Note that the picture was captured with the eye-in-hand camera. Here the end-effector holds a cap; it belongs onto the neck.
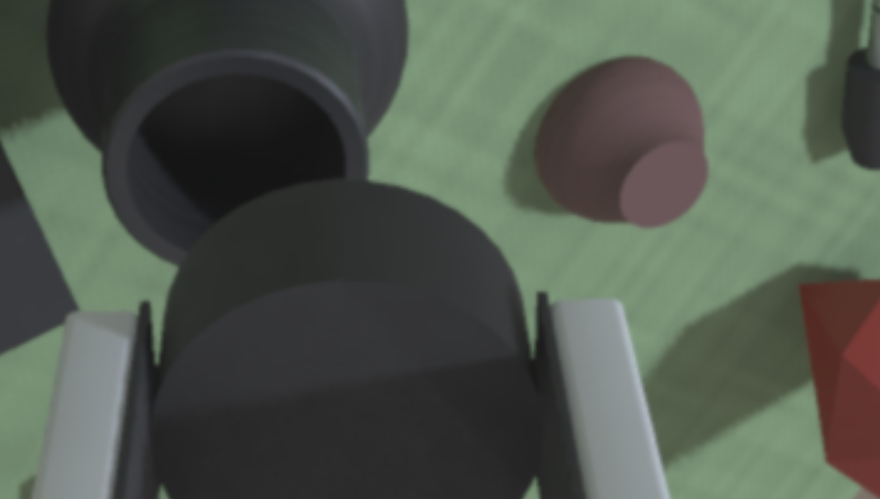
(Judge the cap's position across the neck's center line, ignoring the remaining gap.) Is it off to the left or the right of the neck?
right
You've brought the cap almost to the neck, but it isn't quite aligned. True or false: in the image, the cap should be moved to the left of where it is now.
True
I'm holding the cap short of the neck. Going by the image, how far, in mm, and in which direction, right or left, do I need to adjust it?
9.8 mm, left
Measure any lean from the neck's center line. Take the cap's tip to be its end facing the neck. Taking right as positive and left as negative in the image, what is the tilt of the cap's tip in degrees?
3.8°
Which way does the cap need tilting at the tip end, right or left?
Left
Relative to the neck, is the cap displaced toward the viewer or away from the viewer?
Away from the viewer
